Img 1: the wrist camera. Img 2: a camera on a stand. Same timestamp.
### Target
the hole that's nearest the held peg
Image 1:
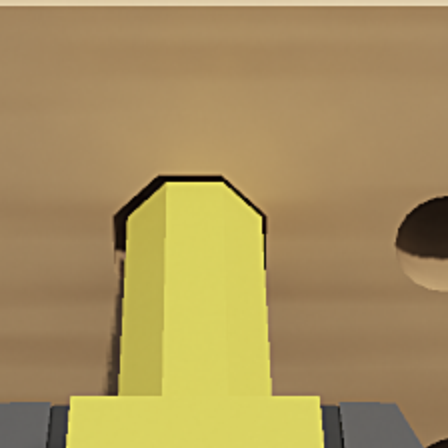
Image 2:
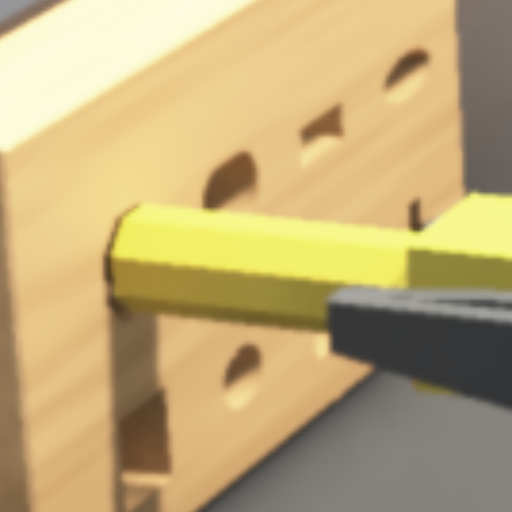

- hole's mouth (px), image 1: (189, 243)
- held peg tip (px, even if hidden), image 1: (194, 239)
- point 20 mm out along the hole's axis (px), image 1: (189, 352)
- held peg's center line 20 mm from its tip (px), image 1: (194, 347)
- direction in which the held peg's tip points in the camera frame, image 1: [0.00, -0.45, 0.89]
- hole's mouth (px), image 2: (131, 264)
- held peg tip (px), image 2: (133, 258)
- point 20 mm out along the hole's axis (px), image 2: (272, 279)
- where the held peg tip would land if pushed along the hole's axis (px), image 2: (132, 258)
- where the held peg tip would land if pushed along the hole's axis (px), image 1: (194, 238)

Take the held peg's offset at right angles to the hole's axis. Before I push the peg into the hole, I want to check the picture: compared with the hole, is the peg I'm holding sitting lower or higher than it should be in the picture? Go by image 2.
higher

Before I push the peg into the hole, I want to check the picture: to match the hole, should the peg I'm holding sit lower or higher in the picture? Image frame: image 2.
lower
